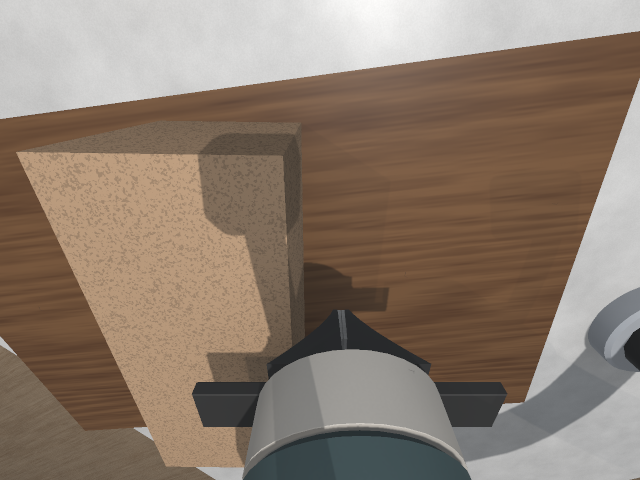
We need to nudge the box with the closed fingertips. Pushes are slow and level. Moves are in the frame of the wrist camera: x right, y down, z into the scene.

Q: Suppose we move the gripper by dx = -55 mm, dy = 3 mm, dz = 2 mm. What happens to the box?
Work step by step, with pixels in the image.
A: The push goes from (340, 320) to (245, 324).
In the image, it goes mostly left.
The center of mass is at (231, 300). Projected to the push's height, it's at (220, 327).
The push's line passes through the center of mass.
Pushing left, through the center of mass, slides it with almost no turn.
Answer: It slides along with almost no turn.

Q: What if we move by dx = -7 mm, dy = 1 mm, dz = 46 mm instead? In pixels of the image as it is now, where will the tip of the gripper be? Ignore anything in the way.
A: (326, 304)

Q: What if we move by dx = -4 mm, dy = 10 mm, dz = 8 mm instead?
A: (332, 333)

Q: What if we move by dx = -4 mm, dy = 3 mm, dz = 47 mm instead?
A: (330, 305)
